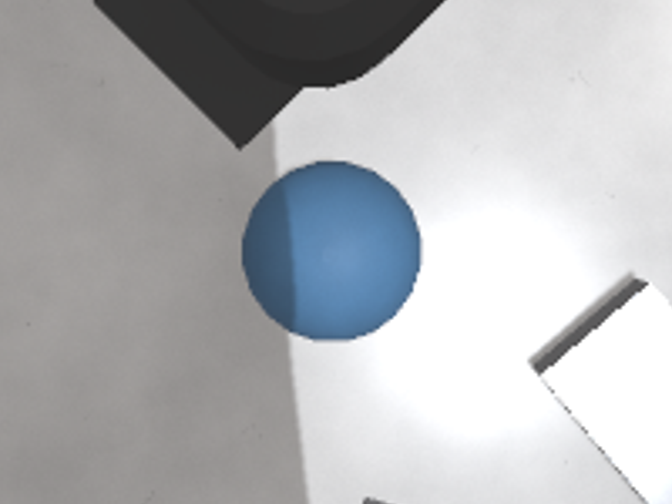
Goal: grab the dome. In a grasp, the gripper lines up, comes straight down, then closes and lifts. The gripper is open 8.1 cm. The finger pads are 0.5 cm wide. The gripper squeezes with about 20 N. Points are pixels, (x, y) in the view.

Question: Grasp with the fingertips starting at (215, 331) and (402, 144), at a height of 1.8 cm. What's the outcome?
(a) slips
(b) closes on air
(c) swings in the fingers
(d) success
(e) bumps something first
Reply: a
